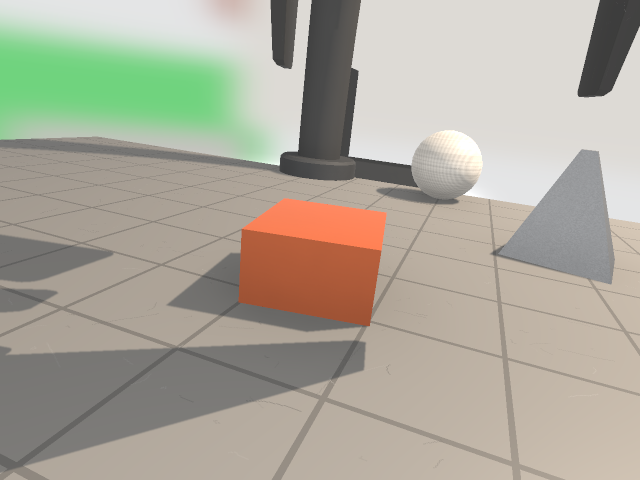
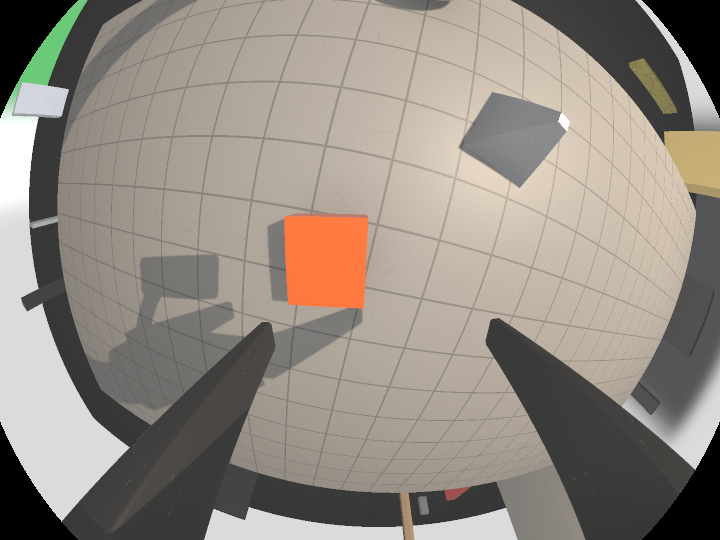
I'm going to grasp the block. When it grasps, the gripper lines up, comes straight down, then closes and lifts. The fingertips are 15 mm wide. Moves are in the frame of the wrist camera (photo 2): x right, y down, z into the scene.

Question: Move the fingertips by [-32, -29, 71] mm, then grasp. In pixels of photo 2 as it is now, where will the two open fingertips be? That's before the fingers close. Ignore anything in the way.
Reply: [265, 269] and [399, 269]

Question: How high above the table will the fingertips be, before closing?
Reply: 12 mm

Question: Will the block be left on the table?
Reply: No
